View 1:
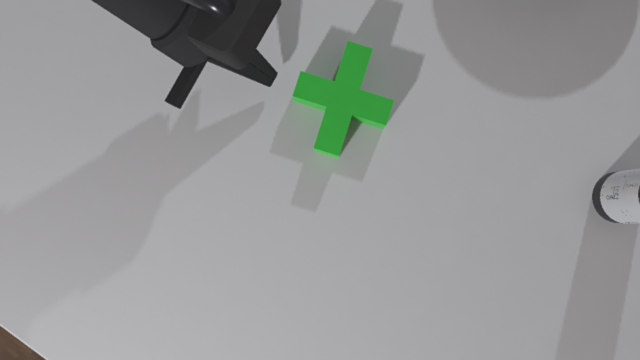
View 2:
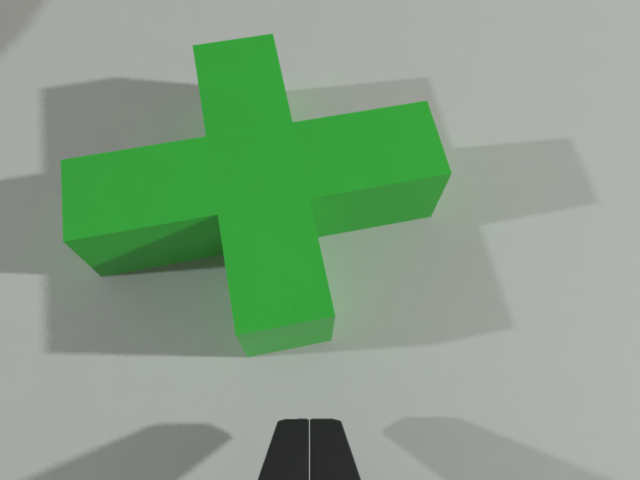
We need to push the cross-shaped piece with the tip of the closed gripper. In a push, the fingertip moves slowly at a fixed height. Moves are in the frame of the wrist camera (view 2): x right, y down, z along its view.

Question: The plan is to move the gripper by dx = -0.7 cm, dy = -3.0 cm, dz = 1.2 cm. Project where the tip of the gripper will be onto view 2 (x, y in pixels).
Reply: (279, 282)

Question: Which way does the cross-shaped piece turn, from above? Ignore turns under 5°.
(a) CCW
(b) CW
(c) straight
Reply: c
